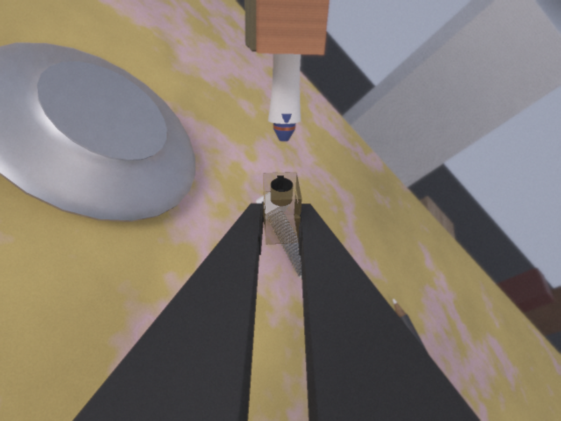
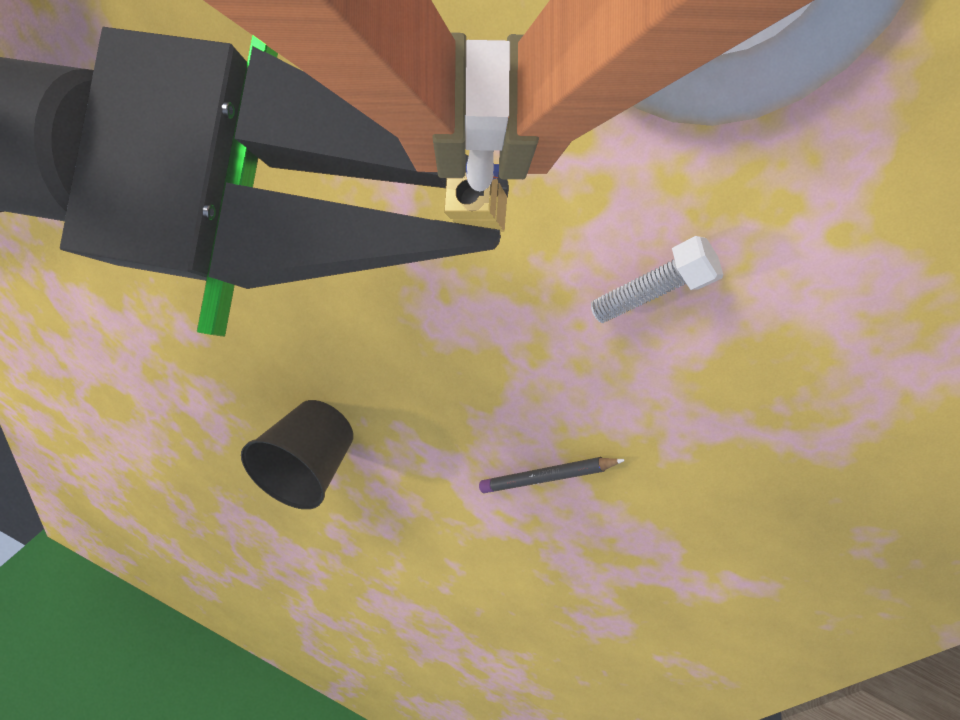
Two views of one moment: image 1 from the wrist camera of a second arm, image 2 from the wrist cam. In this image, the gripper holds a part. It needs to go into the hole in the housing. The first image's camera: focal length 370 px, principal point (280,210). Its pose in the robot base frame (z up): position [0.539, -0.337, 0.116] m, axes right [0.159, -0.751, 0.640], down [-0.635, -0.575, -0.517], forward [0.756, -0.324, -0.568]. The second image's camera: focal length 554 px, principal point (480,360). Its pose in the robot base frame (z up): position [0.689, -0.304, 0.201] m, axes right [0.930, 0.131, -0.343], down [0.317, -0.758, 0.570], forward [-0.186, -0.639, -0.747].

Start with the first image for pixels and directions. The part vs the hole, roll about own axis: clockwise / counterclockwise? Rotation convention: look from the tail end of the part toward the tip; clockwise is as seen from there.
Counterclockwise
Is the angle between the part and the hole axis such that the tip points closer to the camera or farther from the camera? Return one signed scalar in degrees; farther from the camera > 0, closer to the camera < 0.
-16
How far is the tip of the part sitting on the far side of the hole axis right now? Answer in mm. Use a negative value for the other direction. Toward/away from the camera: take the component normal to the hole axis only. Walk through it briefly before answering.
The first image: tip at (283,140), hole at (281,184)
The second image: tip at (479,179), hole at (467,191)
Let g be the gap along the axis, d the offset away from the first image's camera, and s the offset to the right in the first image
s ≈ 0.2 mm
In the first image it looks 14.5 mm out along the axis: 0.77 g + 0.64 d = 14.5
In the second image it looks 0.6 mm out along the axis: 0.42 g - 0.67 d - 0.61 s = 0.6
Solving: g = 13.0 mm, d = 7.1 mm
Answer: 7.1
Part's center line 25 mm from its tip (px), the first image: (286,58)
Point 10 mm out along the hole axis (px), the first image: (282,160)
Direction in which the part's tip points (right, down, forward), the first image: [-0.03, 0.88, 0.47]
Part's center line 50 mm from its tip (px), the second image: (486,91)
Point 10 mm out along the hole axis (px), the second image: (458,179)
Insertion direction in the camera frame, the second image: [0.24, 0.05, 0.97]
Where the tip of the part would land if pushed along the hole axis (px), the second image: (490,195)
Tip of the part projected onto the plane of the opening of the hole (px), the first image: (282,171)
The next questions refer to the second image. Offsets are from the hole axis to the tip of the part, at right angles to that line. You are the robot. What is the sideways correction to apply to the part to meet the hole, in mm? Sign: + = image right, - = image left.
-6.9 mm
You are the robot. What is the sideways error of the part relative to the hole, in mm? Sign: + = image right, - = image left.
+6.9 mm
